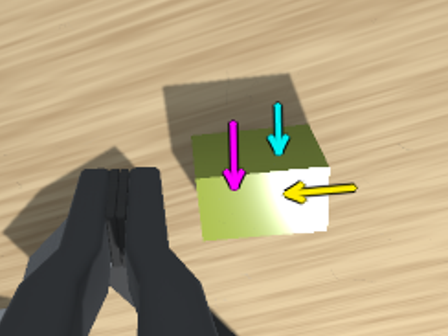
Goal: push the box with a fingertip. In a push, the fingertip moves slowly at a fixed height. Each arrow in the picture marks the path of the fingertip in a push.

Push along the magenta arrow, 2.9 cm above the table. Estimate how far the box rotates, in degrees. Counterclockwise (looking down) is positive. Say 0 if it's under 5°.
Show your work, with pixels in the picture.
The push goes from [233, 123] to [234, 186].
In the picture, it goes mostly down.
The center of mass is at [256, 181]. Projected to the push's height, it's at [261, 197].
The push's line passes left of the center of mass.
Pushing down, left of the center of mass, turns it counterclockwise.
Answer: 14
